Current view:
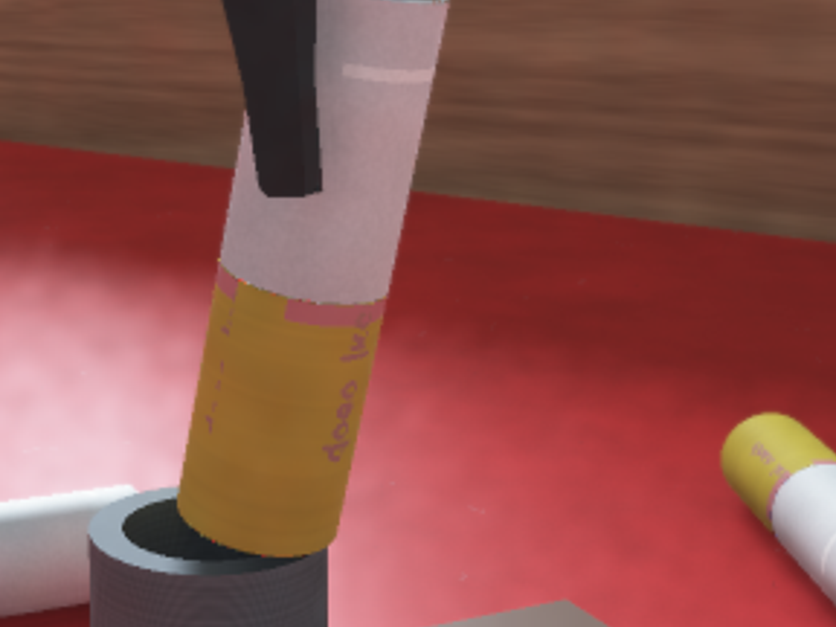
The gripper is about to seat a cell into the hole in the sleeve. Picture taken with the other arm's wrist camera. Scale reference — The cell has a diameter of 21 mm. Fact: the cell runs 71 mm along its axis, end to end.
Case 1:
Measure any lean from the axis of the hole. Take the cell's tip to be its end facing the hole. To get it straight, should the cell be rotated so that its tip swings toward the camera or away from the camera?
Toward the camera

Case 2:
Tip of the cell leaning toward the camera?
No

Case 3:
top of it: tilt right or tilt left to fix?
left

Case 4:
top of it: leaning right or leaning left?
right

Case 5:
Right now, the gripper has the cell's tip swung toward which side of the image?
Left

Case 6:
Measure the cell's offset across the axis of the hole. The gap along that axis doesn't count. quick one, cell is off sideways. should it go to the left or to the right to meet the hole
to the left

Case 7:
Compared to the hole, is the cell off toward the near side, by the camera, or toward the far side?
Toward the near side, 3.1 mm.

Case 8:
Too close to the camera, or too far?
Too close.
